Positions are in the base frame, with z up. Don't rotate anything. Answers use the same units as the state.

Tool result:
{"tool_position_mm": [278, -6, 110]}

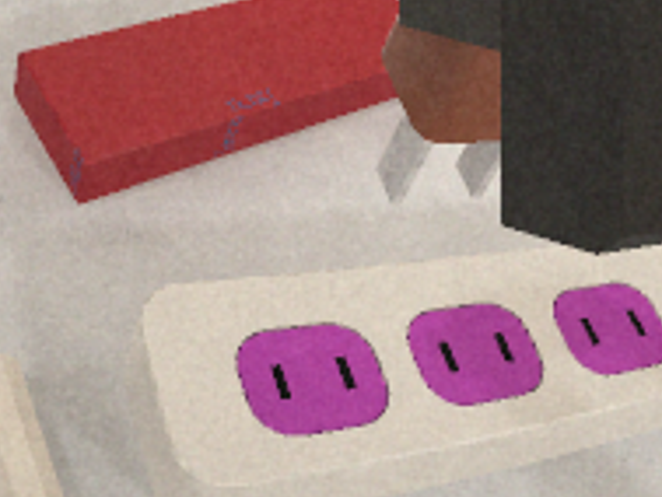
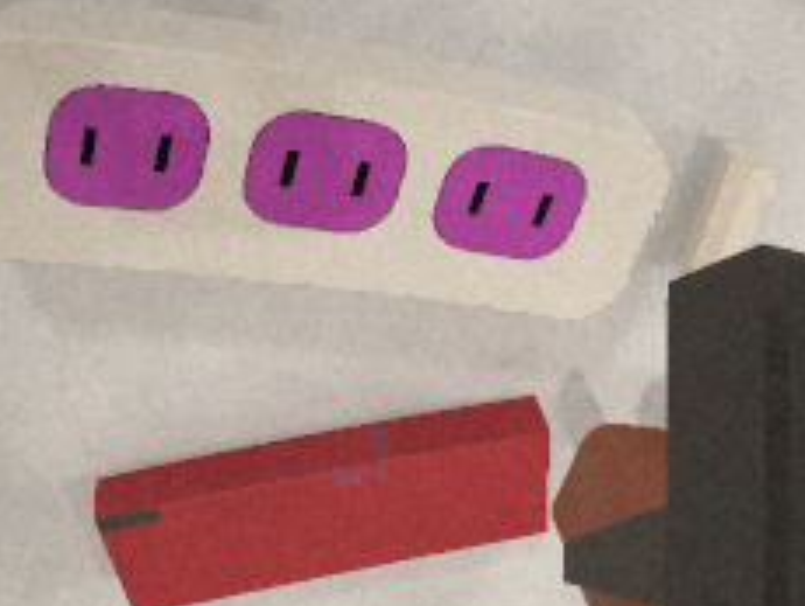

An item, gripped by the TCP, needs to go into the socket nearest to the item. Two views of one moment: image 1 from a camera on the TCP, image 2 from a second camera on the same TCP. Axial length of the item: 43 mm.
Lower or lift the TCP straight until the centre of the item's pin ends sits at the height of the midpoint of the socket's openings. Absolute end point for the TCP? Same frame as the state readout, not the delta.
[278, -6, 53]

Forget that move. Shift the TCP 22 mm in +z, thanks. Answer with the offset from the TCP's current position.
[0, 0, 22]
